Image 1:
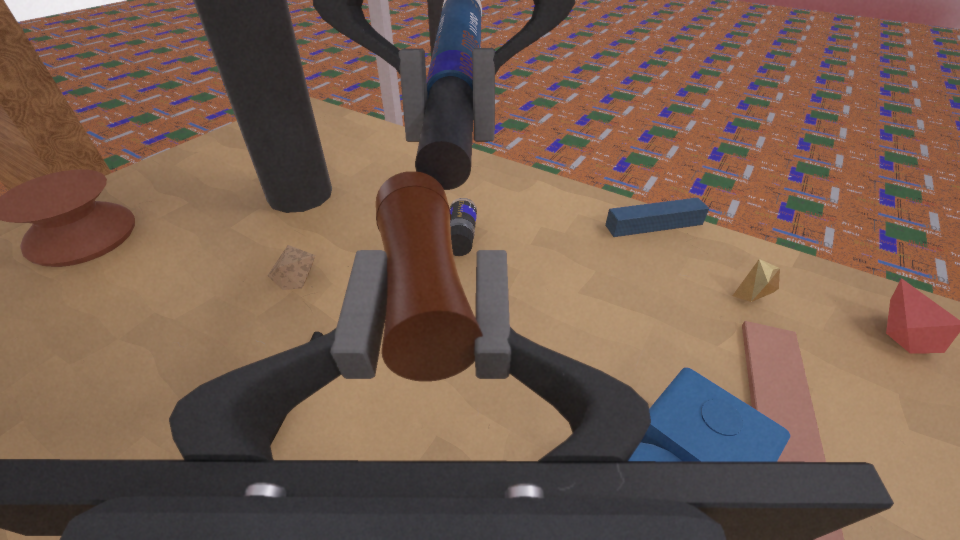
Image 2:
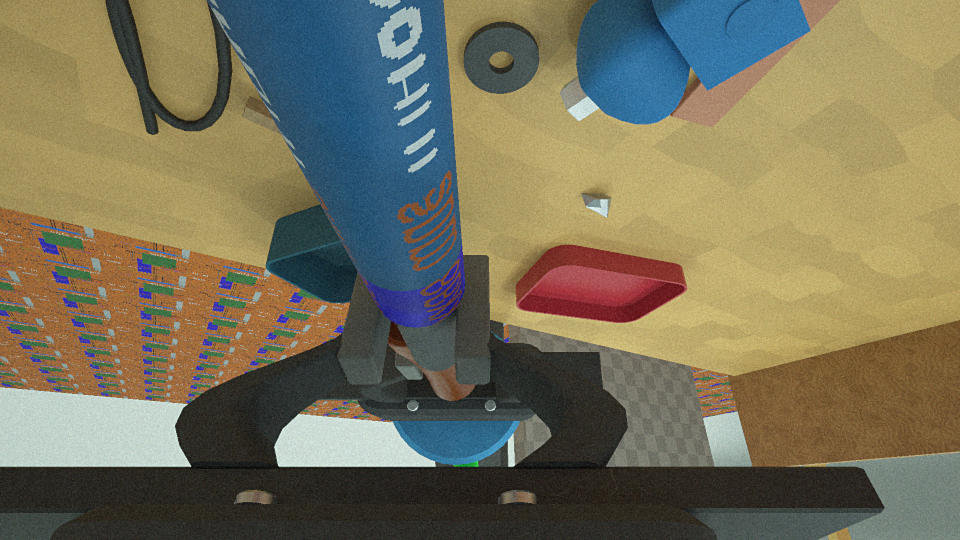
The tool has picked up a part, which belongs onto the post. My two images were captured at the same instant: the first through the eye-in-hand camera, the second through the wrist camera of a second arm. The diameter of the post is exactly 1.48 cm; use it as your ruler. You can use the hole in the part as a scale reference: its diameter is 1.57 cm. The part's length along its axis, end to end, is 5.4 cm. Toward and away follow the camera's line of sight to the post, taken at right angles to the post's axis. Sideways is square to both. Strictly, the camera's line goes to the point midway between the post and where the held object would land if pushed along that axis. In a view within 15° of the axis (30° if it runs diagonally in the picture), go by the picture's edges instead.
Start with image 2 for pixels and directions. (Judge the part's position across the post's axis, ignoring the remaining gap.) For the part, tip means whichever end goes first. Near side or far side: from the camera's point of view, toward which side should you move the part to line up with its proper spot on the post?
Near side
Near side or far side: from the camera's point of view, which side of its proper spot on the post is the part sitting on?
Far side
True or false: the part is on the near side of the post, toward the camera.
False
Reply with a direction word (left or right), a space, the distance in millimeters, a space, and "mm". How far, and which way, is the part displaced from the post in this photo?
left 4.9 mm
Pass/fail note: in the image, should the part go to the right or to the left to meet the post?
To the right
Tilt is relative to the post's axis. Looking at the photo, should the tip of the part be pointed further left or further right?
It should be pointed further right.
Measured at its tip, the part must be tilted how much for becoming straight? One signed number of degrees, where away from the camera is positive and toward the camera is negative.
-10°
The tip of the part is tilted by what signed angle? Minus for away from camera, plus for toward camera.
-10°
